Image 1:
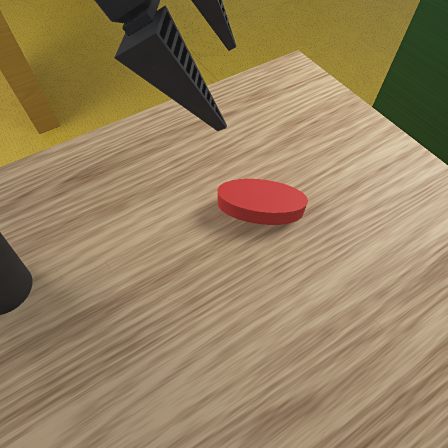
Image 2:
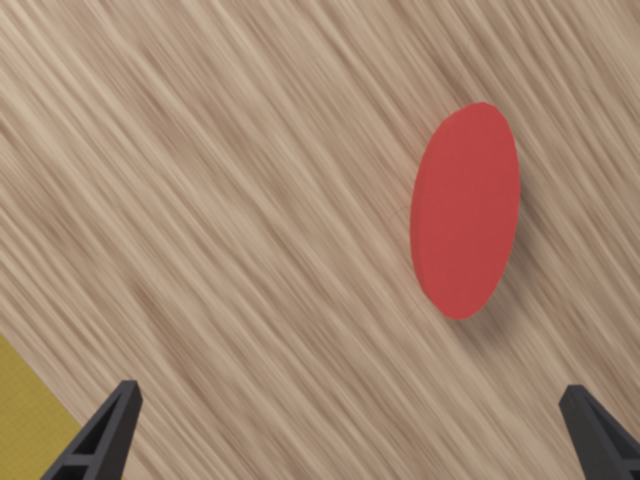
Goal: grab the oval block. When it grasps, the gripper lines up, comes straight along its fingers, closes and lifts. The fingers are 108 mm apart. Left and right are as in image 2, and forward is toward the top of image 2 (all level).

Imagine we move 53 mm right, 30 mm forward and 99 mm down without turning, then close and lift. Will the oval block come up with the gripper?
Yes.

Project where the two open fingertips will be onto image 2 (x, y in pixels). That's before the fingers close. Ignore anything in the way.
(334, 231) and (575, 234)

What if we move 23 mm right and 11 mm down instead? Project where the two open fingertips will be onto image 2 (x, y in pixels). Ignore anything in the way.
(236, 372) and (624, 376)

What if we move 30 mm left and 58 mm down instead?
(112, 322) and (404, 326)

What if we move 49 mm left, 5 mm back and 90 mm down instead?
(101, 313) and (348, 315)
